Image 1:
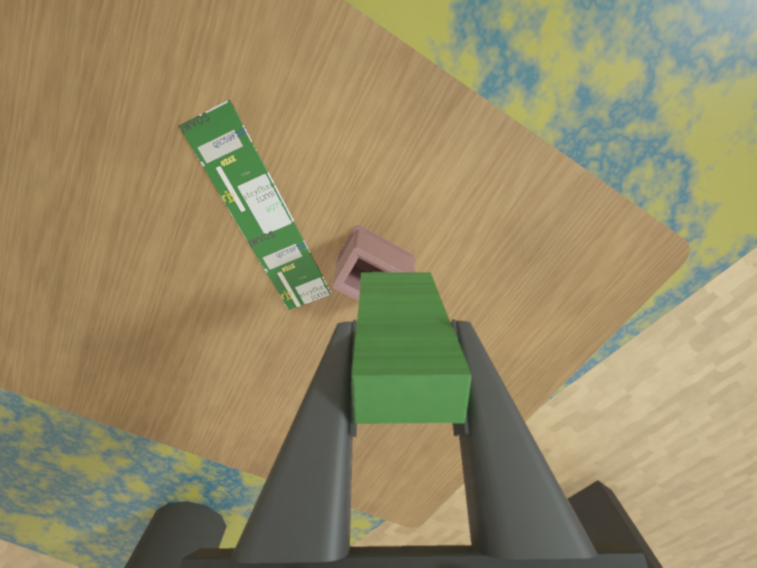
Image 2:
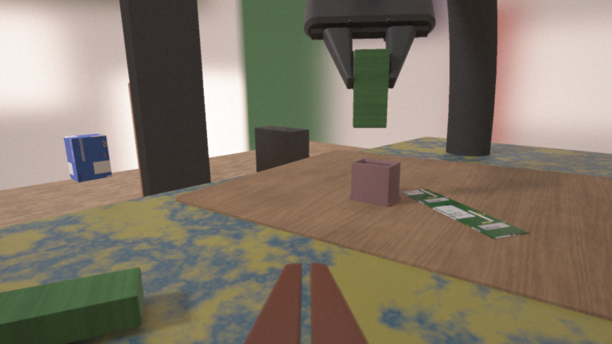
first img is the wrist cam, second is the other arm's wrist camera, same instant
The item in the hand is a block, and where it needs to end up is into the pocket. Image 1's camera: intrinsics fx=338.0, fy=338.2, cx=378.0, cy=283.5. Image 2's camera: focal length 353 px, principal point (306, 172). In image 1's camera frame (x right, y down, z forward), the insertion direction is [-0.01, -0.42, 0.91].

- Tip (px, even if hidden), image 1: (395, 288)
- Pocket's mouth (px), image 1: (375, 284)
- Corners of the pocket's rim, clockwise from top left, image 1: (358, 258), (407, 284), (391, 308), (343, 284)
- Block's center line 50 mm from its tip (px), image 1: (405, 364)
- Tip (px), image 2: (369, 127)
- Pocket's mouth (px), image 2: (375, 162)
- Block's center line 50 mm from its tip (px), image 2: (370, 67)
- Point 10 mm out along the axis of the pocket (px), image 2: (376, 151)
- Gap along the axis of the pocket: 35 mm
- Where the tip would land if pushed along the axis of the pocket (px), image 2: (367, 165)
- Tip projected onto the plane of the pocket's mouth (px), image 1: (391, 259)
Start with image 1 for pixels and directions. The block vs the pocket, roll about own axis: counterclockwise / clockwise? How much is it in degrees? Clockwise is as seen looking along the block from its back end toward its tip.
Counterclockwise, 30°
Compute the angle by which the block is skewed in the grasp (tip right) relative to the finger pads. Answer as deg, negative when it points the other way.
0
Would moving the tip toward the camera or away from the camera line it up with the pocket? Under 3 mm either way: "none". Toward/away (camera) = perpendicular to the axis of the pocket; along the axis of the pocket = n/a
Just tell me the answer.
Away
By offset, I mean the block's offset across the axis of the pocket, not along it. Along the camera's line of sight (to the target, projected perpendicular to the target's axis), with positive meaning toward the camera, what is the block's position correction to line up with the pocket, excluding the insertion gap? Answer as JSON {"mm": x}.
{"mm": -13}
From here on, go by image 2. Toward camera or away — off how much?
15 mm toward the camera.
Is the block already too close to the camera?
Yes
